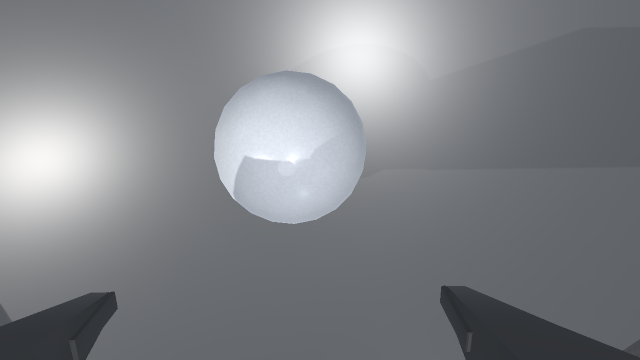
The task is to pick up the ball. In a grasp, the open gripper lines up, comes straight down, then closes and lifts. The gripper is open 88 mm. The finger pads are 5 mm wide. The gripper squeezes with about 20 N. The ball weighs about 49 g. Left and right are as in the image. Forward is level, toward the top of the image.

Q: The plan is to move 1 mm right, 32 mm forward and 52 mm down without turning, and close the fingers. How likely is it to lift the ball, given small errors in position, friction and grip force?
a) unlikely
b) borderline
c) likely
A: c

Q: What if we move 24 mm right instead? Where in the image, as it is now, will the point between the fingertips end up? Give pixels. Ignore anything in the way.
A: [365, 295]

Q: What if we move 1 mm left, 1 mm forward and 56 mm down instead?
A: [287, 216]

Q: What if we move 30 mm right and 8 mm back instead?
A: [388, 321]

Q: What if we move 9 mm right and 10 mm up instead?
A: [313, 318]

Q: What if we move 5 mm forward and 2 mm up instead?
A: [278, 284]

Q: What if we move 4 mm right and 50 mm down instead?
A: [300, 223]

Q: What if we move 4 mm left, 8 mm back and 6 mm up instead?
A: [265, 335]
